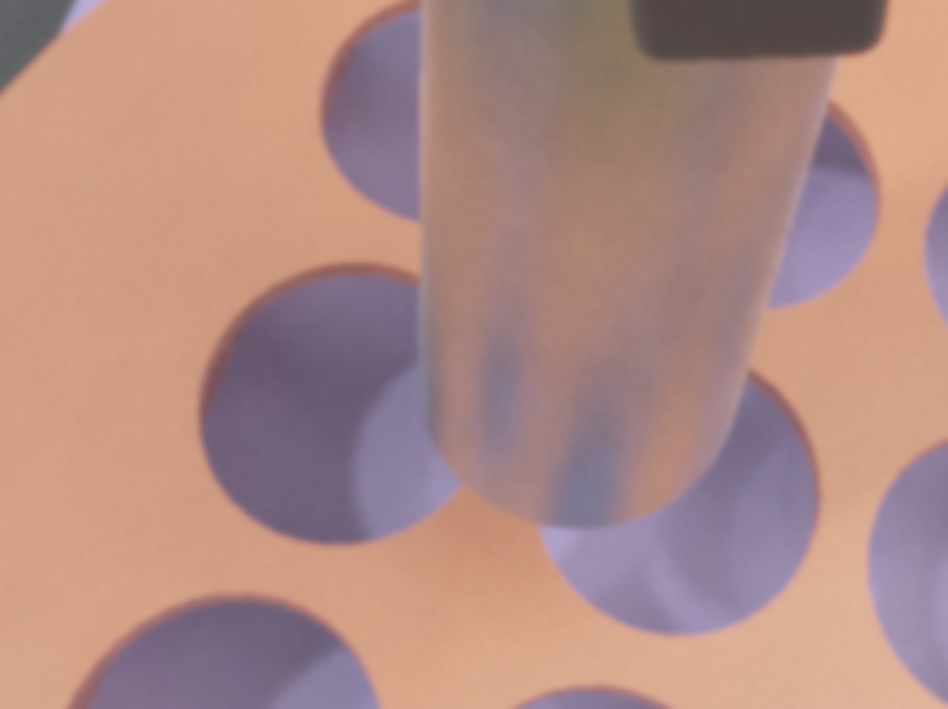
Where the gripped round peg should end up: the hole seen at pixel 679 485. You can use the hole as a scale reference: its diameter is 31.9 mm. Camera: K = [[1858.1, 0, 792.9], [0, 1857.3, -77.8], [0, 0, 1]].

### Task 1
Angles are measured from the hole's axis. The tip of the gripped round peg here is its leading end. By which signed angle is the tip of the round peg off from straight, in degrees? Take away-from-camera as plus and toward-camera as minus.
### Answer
-7.3°
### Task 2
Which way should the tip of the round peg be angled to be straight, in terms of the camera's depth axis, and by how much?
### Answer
Away from the camera, 7.3°
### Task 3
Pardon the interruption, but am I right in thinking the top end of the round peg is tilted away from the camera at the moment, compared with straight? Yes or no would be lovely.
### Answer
Yes
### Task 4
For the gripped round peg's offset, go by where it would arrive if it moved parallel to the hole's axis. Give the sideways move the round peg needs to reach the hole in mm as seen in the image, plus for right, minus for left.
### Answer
+13 mm
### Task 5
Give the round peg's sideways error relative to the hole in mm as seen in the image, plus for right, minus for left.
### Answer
-13 mm
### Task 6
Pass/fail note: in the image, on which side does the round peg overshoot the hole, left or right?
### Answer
Left
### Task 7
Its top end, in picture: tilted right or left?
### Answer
left
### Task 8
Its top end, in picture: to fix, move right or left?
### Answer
right
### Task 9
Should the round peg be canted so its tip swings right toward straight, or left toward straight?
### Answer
Left
